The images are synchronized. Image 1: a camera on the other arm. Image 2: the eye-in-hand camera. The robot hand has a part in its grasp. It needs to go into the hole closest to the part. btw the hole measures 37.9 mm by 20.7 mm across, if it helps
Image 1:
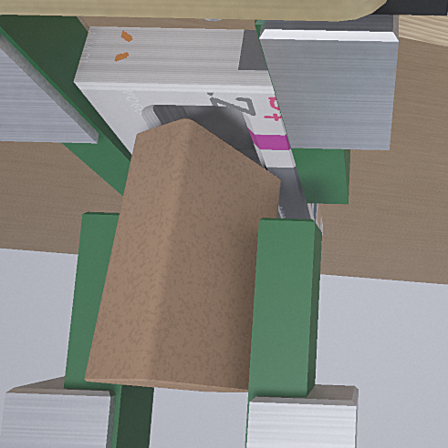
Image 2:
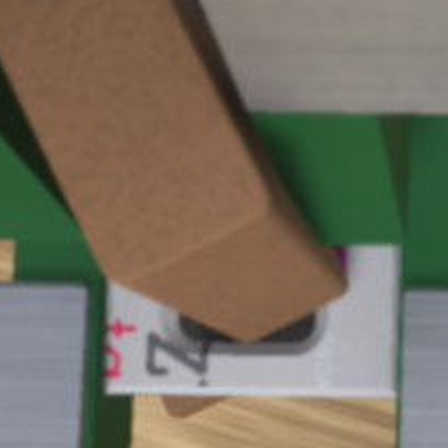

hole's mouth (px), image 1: (215, 155)
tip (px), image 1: (214, 159)
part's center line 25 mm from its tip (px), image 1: (200, 250)
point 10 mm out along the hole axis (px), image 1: (209, 190)
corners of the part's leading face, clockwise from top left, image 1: (132, 133), (188, 115), (284, 180), (234, 191)
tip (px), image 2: (245, 211)
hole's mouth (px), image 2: (246, 212)
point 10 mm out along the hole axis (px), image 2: (229, 200)
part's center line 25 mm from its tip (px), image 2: (200, 169)
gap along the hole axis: 1.0 mm
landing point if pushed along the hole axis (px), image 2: (246, 212)
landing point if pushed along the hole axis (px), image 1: (215, 155)
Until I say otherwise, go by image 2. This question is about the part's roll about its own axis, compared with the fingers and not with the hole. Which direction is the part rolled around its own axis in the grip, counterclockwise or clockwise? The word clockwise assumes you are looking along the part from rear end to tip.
counterclockwise
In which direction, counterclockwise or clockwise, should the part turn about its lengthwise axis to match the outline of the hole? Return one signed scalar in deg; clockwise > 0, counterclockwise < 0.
28
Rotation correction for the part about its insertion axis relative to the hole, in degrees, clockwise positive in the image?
+28
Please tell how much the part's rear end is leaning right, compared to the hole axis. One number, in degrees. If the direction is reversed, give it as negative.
1
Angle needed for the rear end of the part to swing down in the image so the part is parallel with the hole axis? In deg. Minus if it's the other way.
3
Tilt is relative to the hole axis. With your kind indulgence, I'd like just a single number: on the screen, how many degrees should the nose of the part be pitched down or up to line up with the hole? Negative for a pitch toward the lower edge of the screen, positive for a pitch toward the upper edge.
+3°
